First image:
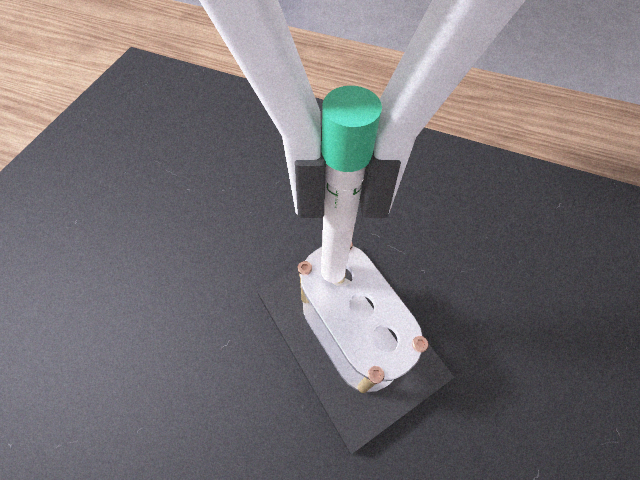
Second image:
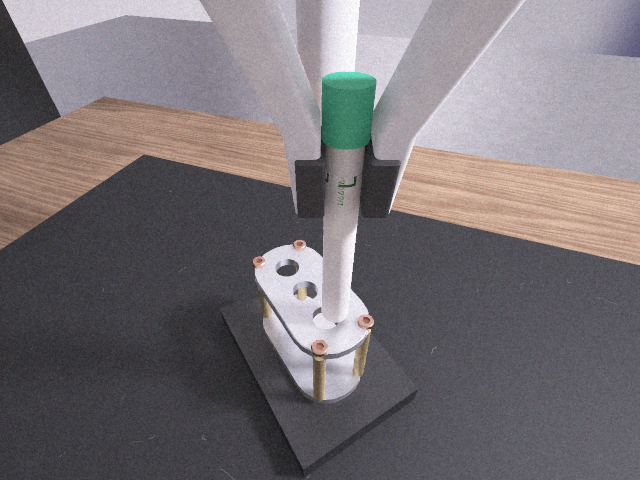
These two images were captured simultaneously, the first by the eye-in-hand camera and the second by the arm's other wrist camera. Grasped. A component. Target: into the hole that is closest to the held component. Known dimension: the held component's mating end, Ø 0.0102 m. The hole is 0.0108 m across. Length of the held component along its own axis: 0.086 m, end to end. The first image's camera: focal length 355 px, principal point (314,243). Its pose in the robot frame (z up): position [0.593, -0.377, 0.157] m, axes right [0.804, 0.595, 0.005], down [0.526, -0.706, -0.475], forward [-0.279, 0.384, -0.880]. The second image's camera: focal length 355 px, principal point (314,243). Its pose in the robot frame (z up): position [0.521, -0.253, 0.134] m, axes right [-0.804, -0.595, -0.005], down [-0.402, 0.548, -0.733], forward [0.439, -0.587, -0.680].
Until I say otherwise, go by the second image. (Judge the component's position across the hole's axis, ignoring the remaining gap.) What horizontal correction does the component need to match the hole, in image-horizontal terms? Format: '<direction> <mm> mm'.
left 3.4 mm

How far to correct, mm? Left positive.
3.4 mm

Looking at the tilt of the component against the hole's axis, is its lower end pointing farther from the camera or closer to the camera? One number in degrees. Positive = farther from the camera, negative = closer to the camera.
0

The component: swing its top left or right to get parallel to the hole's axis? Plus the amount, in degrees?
0°

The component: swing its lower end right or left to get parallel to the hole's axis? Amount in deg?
0°
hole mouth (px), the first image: (340,274)
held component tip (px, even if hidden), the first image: (333,272)
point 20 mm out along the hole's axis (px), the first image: (344,253)
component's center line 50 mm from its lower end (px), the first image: (340,204)
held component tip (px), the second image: (334,312)
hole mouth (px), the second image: (325,317)
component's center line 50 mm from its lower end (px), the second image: (341,209)
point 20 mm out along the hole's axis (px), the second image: (326,283)
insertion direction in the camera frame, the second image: [0.00, 0.73, 0.68]
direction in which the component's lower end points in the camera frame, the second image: [0.00, 0.74, 0.68]
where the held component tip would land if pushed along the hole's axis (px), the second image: (334,317)
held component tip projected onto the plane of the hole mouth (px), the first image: (332,275)
